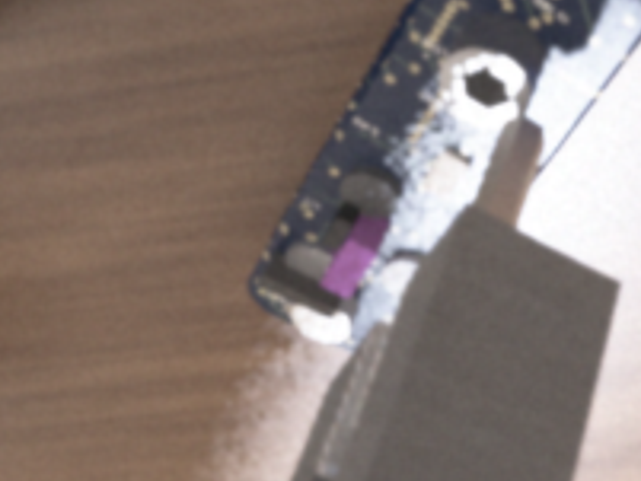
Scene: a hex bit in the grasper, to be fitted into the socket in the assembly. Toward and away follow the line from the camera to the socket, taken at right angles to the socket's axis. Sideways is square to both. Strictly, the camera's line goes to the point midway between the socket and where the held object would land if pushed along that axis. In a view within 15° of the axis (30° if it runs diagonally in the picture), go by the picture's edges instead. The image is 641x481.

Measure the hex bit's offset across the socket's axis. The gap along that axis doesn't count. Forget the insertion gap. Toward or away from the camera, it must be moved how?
Toward the camera

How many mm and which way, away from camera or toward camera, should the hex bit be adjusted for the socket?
2.0 mm toward the camera.

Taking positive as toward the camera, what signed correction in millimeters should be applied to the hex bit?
+2.0 mm

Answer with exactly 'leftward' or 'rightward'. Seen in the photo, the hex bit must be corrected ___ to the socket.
leftward

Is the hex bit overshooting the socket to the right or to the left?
right

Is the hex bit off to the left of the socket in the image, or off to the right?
It's off to the right.
